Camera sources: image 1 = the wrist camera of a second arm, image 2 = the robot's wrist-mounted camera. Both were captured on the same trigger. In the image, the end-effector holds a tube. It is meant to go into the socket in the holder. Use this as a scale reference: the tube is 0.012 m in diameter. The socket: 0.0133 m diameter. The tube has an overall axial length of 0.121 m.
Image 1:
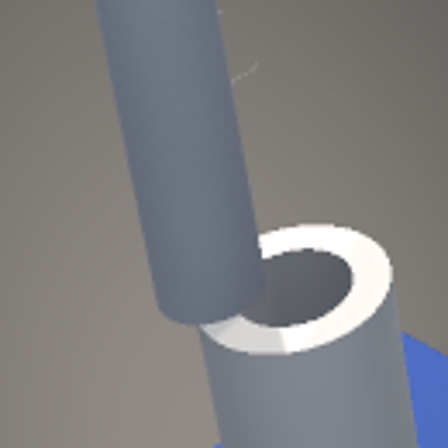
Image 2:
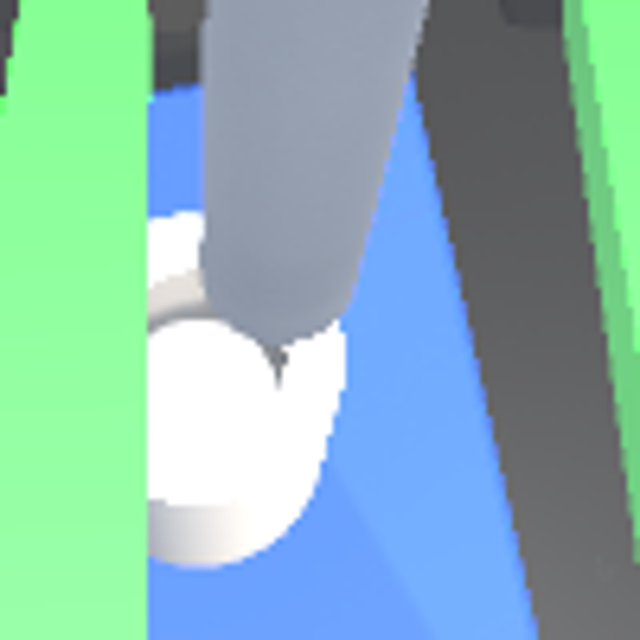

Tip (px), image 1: (211, 288)
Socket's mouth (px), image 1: (293, 287)
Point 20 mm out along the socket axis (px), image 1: (267, 137)
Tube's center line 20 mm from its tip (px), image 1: (182, 140)
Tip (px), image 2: (279, 266)
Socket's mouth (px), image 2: (198, 356)
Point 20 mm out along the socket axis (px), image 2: (199, 298)
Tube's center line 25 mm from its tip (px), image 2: (290, 182)
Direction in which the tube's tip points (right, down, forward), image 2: [0.02, 0.38, 0.92]
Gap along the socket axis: 0.1 mm
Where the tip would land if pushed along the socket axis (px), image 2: (279, 266)
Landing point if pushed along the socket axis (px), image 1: (211, 290)
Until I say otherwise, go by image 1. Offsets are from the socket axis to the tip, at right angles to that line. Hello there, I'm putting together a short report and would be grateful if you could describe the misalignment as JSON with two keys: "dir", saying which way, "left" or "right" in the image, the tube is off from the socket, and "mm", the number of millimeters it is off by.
{"dir": "left", "mm": 8.7}
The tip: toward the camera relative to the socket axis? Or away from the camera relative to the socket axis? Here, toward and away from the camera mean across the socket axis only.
Away
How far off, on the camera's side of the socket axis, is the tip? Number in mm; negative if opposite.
-2.9
